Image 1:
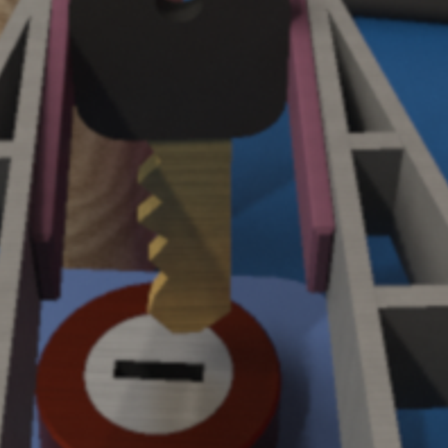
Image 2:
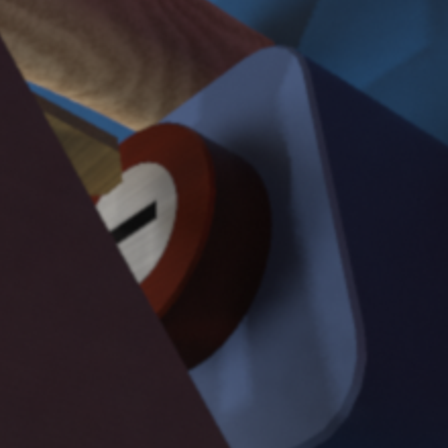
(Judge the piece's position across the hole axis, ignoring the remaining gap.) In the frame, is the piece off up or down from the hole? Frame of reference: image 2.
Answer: up
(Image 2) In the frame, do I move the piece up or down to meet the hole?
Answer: down
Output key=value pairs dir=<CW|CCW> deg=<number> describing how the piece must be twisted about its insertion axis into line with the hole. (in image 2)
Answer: dir=CW deg=4.7
